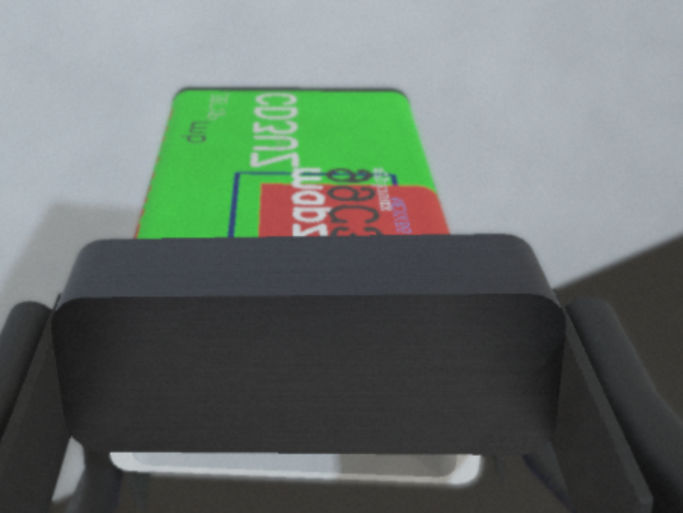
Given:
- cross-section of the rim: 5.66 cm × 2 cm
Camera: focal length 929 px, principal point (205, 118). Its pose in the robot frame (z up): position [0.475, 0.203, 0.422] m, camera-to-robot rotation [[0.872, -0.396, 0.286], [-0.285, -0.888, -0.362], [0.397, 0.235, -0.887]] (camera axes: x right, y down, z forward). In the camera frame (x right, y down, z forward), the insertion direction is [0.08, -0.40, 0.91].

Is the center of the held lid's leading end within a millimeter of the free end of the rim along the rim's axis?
No
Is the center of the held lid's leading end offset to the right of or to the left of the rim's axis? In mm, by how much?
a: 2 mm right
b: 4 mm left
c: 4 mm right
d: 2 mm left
a
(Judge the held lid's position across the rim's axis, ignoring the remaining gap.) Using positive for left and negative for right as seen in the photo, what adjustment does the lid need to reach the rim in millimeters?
+2 mm
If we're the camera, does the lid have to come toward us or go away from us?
away from us
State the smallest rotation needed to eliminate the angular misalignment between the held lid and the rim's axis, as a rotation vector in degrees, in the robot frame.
[1, 0, 0]
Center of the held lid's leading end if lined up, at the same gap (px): (292, 461)
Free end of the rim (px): (292, 426)
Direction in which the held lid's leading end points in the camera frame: [0.08, -0.39, 0.92]
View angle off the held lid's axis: 34.3°
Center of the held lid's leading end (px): (301, 310)
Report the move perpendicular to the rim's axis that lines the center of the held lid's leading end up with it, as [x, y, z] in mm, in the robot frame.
[-6.6, -25.0, -3.7]
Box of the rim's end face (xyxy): [103, 367, 489, 484]
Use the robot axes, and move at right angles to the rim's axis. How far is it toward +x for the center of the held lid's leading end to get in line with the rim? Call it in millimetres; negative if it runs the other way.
-7
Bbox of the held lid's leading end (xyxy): [71, 231, 538, 381]
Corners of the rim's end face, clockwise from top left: (103, 367), (489, 379), (476, 484), (111, 469)
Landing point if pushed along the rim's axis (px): (300, 280)
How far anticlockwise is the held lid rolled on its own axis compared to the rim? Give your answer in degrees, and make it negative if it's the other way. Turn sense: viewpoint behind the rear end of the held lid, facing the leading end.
2.3
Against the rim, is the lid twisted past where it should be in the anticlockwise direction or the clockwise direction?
anticlockwise
